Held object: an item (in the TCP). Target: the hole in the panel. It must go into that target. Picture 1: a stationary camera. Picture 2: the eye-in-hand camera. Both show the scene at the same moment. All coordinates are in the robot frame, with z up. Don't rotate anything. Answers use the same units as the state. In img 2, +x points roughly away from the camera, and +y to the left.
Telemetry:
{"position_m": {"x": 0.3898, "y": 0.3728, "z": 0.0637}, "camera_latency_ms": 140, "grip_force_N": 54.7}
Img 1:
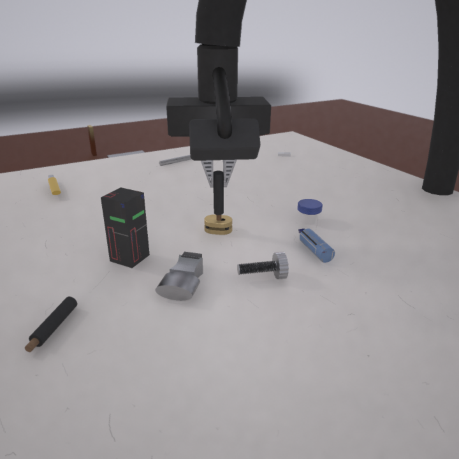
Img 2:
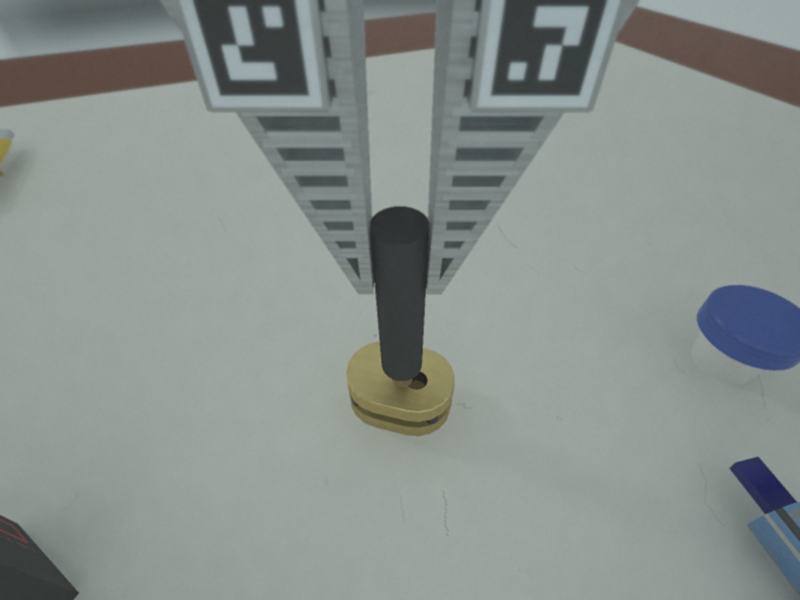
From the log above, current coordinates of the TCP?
{"x": 0.3898, "y": 0.3728, "z": 0.0637}
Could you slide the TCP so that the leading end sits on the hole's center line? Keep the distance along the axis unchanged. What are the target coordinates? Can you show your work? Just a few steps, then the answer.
Now at {"x": 0.3898, "y": 0.3728, "z": 0.0637}
Move by {"x": -0.0005, "y": -0.0048, "z": 0.0000}
x: 0.3898 - 0.0005 = 0.3893
y: 0.3728 - 0.0048 = 0.3680
z: 0.0637 + 0.0000 = 0.0637
Answer: {"x": 0.3893, "y": 0.3680, "z": 0.0637}
